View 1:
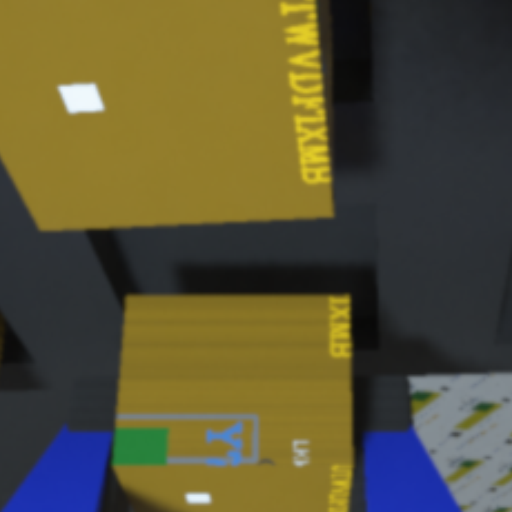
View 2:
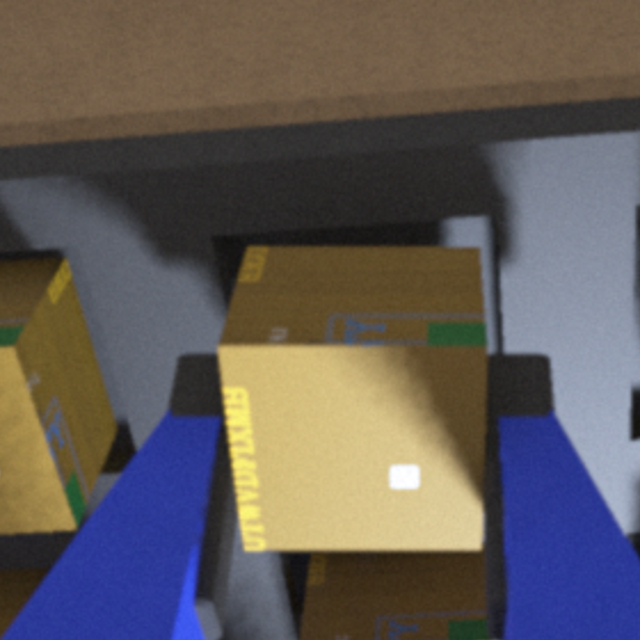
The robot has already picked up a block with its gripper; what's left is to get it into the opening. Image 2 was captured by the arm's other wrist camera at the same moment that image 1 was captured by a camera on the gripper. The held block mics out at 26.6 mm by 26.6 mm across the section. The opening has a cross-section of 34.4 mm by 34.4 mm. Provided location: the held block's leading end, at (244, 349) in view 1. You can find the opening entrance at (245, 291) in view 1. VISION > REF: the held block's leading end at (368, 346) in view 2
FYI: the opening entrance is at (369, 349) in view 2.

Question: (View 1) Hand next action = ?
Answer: Twist the block 5 degrees counterclockwise, as seen from its tail end. Move the block 0.42 cm closer to the camera. Then slide it straight in.
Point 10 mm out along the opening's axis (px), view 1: (243, 358)
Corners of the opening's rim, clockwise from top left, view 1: (78, 218), (375, 203), (379, 349), (145, 358)
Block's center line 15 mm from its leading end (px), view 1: (241, 454)
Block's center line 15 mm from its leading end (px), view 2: (361, 416)
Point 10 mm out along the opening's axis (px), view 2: (365, 392)
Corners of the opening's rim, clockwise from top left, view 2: (210, 236), (497, 215), (509, 448), (259, 464)
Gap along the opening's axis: 0.64 cm
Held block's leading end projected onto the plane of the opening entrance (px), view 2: (370, 320)
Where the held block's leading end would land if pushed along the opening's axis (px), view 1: (245, 308)
